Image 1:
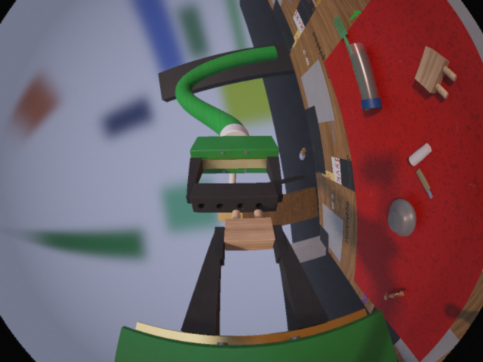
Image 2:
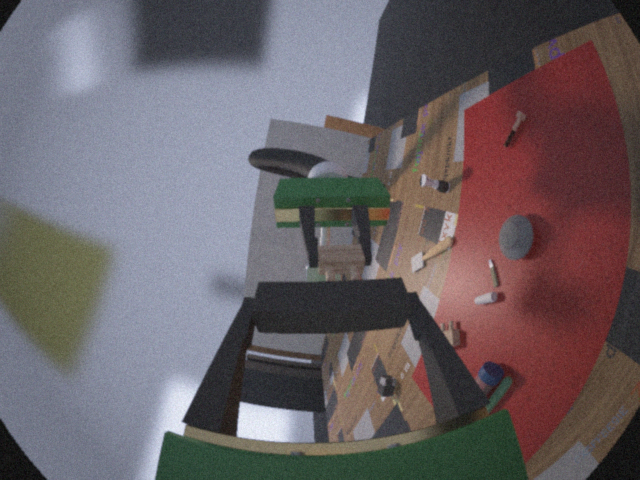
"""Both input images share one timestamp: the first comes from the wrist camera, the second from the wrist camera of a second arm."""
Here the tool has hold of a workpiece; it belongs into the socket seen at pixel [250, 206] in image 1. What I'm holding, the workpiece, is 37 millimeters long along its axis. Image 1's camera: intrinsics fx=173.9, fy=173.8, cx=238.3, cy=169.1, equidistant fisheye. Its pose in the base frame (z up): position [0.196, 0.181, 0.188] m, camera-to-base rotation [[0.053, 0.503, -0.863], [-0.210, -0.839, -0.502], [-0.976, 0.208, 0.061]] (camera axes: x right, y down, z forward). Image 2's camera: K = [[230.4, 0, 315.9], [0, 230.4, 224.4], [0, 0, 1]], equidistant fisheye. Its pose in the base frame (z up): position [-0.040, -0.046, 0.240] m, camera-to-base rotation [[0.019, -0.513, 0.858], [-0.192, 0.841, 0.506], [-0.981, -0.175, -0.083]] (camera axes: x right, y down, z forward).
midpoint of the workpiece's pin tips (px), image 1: [247, 212]
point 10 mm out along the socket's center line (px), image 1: [250, 212]
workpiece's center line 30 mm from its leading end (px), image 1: [249, 238]
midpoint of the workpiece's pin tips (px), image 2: [343, 280]
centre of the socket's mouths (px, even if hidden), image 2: [356, 289]
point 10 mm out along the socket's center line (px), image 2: [354, 279]
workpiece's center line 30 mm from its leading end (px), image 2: [339, 255]
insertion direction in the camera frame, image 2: [0.01, 0.52, -0.86]
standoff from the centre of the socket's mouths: 22.6 mm
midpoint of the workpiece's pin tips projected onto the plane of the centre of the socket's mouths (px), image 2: [347, 303]
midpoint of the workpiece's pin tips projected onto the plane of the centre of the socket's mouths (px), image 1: [245, 196]

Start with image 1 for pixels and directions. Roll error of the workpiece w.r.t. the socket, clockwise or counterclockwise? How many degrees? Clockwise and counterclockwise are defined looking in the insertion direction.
0 deg

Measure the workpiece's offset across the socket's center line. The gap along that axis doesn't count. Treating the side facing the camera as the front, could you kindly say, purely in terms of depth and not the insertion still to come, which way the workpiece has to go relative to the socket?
Toward the back

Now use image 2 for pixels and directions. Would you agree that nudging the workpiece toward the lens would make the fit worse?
No
